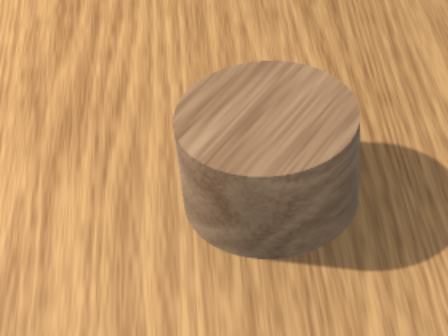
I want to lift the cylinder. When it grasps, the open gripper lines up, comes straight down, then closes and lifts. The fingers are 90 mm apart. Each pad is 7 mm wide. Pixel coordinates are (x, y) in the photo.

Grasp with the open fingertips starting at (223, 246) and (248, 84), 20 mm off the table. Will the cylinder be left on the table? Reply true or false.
false
